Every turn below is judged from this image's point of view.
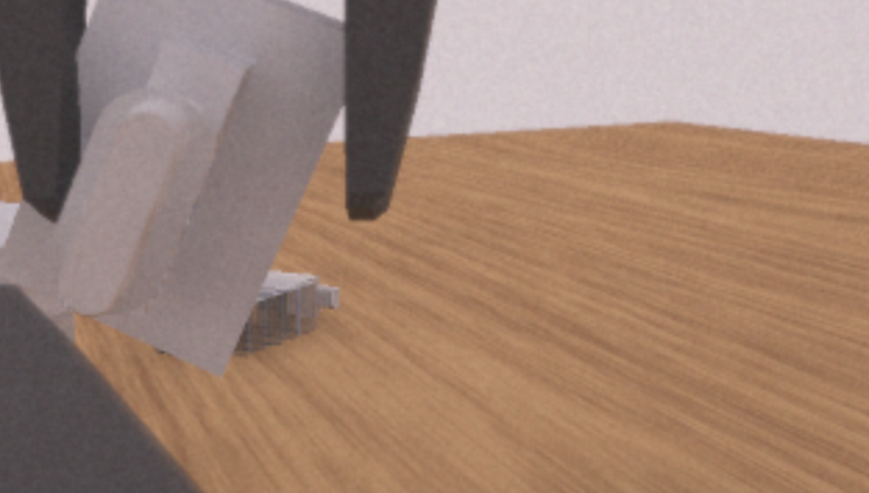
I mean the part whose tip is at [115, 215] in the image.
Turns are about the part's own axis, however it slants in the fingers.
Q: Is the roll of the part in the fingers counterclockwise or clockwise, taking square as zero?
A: clockwise
